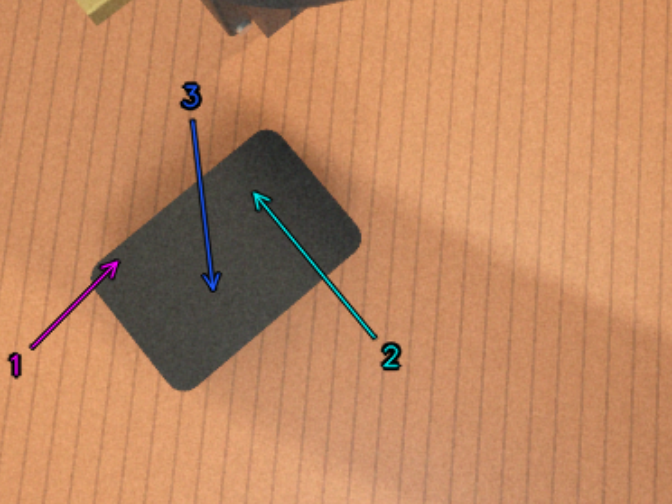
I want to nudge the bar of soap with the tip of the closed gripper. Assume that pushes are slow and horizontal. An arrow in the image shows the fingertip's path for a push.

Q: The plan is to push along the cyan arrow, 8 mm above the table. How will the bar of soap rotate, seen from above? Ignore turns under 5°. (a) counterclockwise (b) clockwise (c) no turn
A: a
